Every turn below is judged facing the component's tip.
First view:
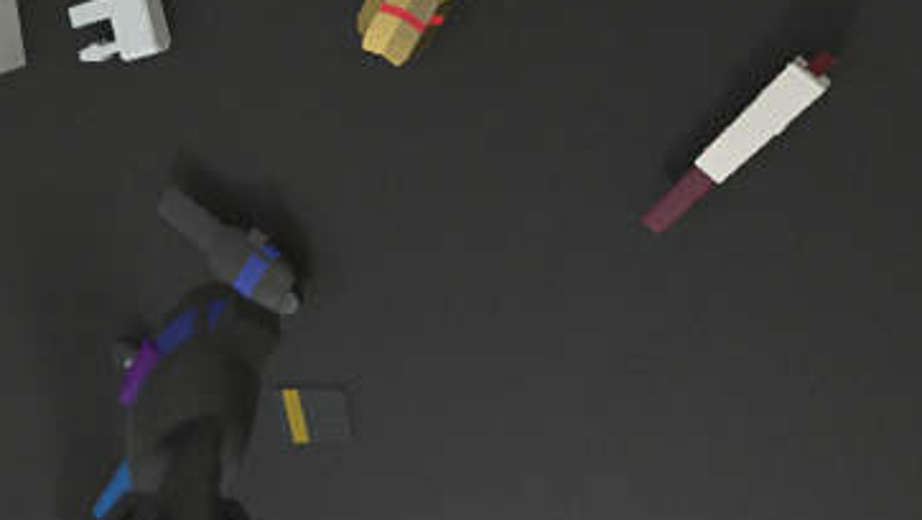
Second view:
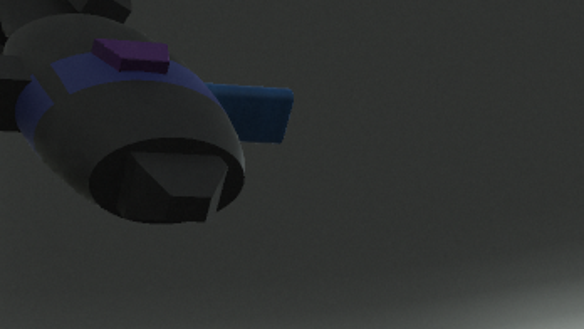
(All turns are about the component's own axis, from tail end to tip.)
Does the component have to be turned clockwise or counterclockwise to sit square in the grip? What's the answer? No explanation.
Clockwise
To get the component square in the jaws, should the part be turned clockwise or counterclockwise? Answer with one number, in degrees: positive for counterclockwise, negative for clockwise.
-25
